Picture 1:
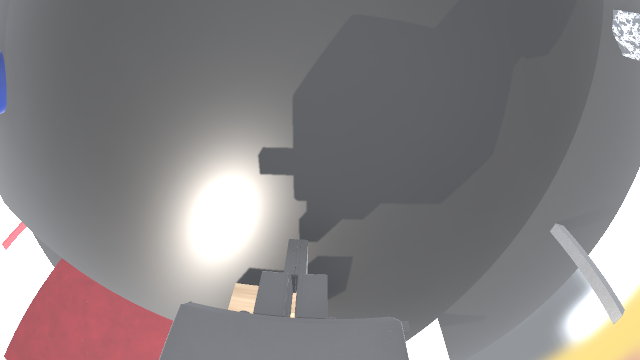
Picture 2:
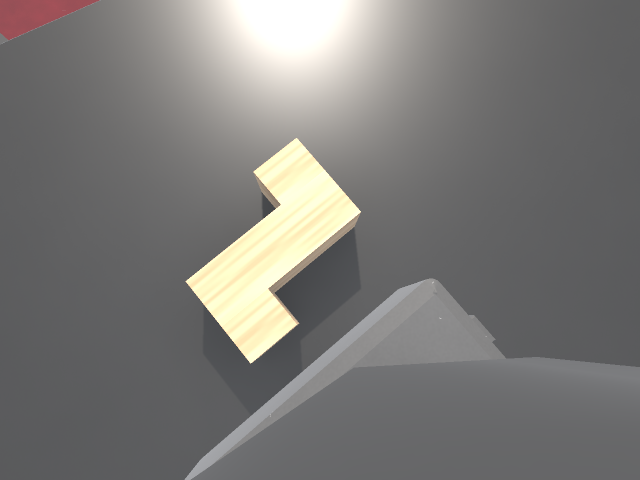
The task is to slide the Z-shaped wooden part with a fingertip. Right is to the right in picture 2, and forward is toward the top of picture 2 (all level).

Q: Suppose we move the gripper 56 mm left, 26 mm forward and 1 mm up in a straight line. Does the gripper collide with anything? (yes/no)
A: yes
